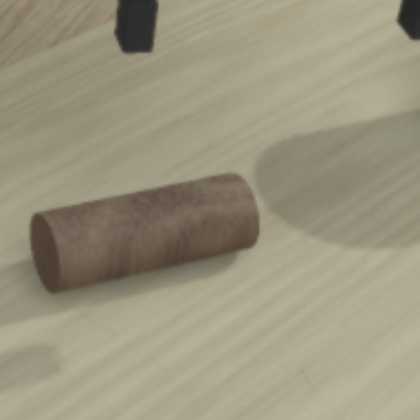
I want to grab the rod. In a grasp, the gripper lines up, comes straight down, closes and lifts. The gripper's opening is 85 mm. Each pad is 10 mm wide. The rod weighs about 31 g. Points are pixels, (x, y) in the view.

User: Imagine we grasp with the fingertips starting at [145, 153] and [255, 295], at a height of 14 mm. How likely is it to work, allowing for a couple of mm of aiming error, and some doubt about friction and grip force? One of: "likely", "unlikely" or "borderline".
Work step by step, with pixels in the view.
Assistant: Way in: clear.
The fingers overlap it by 15 mm from their tips.
Width at the pads: 28 mm
Once gripped, the pads press on it head-on.
Weight: about 31 g
Center of mass: [144, 231], 22 mm horizontally from the middle of where it's gripped
The pads can hold that.
Answer: likely
